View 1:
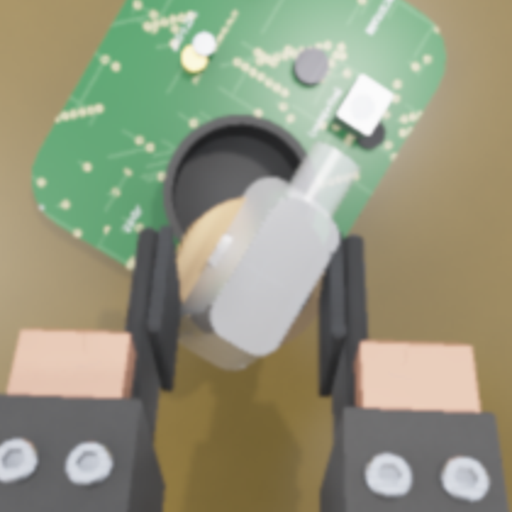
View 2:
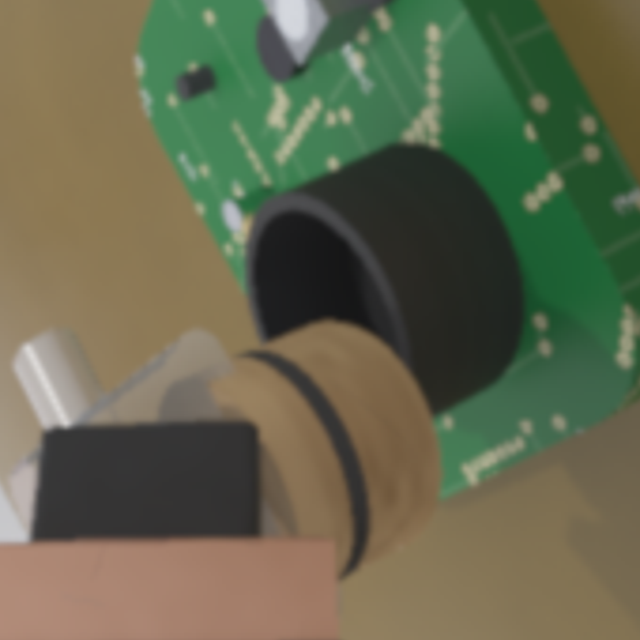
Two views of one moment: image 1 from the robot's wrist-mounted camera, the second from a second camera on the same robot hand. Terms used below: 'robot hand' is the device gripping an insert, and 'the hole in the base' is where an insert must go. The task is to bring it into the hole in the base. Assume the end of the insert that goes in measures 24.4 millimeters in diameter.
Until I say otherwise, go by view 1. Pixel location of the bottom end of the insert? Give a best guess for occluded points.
[239, 273]
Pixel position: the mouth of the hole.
[241, 194]
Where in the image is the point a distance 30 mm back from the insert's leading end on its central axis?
[268, 276]
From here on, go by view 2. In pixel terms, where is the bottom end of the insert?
[362, 435]
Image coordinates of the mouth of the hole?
[322, 327]
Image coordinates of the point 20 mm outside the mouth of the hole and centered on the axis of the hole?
[171, 403]
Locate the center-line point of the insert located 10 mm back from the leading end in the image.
[284, 471]
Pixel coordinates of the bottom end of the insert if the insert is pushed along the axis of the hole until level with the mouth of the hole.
[409, 409]
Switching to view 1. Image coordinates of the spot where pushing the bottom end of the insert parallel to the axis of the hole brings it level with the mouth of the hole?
[237, 272]
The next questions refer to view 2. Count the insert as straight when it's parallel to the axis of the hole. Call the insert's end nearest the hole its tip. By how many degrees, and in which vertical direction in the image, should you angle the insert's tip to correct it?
3° up
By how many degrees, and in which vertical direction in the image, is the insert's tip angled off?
3° down
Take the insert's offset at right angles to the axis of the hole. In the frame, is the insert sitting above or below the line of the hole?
Below
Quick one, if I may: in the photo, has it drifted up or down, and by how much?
Down, 12 mm
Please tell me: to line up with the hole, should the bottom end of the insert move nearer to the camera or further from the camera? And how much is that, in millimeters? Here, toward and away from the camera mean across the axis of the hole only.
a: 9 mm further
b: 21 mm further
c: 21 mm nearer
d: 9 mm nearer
a
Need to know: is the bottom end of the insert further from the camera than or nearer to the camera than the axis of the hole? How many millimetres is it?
Nearer, 9 mm
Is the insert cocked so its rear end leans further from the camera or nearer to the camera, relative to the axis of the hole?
Nearer
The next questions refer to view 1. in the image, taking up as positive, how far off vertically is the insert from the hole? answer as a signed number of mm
-15 mm
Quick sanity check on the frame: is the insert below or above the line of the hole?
Below
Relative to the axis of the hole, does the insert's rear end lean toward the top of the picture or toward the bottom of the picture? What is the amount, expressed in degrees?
Up, 1 degree
